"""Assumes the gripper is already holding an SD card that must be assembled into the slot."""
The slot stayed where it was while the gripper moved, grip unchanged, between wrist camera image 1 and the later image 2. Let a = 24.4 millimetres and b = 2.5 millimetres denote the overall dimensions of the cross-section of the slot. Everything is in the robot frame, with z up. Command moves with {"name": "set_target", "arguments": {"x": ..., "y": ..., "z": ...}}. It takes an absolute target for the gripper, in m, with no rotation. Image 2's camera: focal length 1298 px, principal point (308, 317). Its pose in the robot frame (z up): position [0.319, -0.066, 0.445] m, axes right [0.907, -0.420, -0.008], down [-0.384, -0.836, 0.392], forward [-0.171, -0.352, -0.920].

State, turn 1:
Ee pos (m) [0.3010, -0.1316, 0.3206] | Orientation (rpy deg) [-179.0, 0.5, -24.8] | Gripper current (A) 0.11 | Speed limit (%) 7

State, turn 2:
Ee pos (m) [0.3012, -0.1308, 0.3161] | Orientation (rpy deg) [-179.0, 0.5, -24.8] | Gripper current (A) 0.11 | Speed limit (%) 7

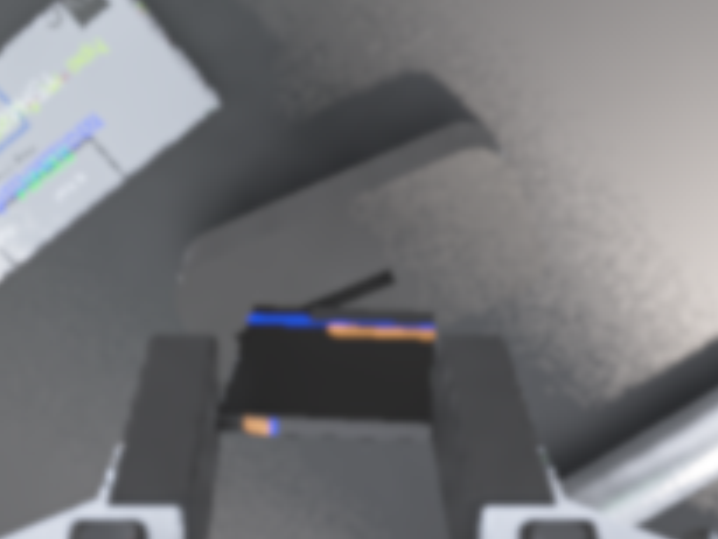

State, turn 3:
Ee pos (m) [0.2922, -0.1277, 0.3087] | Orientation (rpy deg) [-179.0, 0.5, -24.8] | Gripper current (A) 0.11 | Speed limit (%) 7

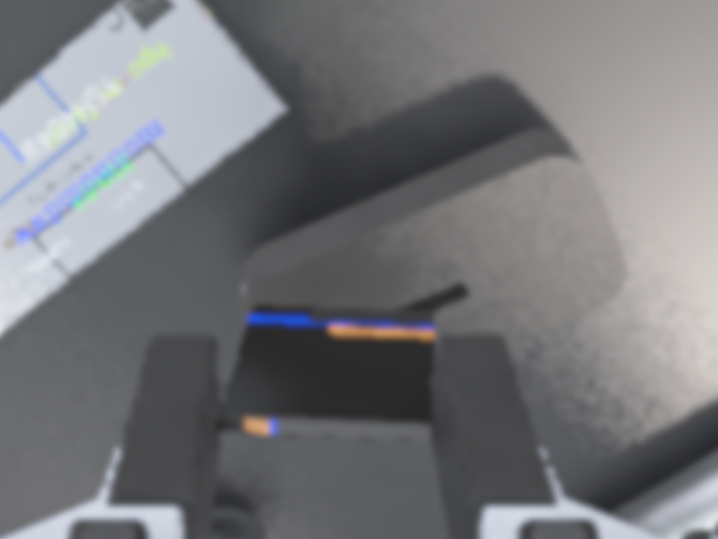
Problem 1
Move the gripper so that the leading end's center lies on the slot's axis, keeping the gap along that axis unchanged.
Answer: {"name": "set_target", "arguments": {"x": 0.2962, "y": -0.1324, "z": 0.3087}}
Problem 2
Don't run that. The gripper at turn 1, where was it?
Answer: [0.3010, -0.1316, 0.3206]
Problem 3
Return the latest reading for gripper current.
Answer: 0.11 A
